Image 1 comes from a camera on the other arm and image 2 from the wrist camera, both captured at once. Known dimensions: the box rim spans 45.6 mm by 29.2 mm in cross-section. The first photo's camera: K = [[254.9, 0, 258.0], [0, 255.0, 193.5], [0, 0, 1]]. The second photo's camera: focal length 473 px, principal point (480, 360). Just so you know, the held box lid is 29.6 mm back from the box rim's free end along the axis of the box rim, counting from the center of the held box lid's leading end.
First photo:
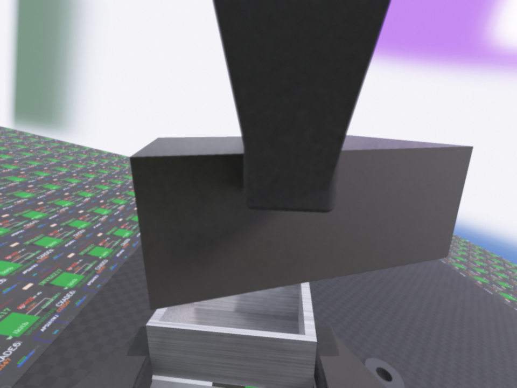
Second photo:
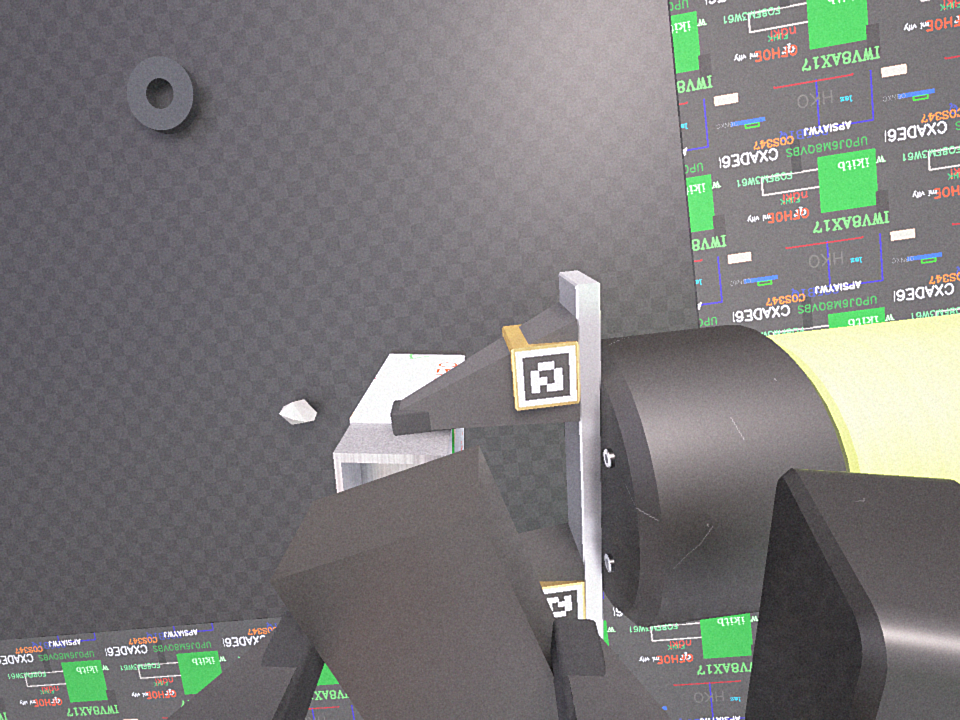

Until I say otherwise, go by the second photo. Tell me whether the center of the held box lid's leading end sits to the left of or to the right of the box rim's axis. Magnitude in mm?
14.0 mm right
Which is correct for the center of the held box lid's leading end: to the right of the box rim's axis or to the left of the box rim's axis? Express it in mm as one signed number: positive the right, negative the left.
+14.0
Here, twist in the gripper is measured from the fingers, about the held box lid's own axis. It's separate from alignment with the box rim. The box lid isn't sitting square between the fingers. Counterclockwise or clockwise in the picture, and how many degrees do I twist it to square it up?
Clockwise, 22.1°
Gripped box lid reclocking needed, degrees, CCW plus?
-22.1°
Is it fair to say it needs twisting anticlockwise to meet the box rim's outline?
No
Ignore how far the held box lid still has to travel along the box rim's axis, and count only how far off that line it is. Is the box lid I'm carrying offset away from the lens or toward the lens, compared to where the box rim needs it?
It's offset toward the lens.
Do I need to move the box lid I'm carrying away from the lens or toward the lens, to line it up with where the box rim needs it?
I need to move it away from the lens.
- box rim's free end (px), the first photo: (238, 297)
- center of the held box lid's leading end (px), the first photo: (284, 235)
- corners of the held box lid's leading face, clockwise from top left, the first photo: (166, 218), (341, 202), (447, 258), (150, 312)
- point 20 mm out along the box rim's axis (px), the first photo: (237, 239)
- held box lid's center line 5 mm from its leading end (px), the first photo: (284, 213)
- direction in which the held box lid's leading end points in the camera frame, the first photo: [0.00, 0.96, 0.28]
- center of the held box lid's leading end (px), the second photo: (446, 571)
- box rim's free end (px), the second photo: (393, 527)
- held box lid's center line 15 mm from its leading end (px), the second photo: (440, 637)
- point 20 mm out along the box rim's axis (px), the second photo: (377, 584)
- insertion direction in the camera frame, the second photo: [0.02, -0.33, 0.94]
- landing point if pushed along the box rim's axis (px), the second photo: (455, 486)
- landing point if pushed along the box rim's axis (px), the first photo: (279, 345)
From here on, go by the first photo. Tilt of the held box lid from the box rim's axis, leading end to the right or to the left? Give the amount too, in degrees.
0.4 degrees right
